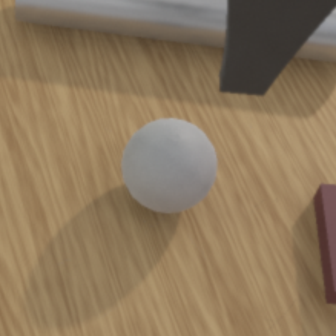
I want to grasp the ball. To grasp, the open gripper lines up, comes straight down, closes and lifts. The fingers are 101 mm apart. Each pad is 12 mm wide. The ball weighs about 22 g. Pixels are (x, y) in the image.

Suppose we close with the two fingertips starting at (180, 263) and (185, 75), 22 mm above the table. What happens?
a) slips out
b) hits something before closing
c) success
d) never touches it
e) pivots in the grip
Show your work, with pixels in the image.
Way in: clear.
The fingers overlap it by 19 mm from their tips.
Width at the pads: 41 mm
Once gripped, the pads press on it about 10° from head-on.
Weight: about 22 g
Center of mass: (168, 165), 6 mm horizontally from the middle of where it's gripped
The pads can hold that.
Answer: c
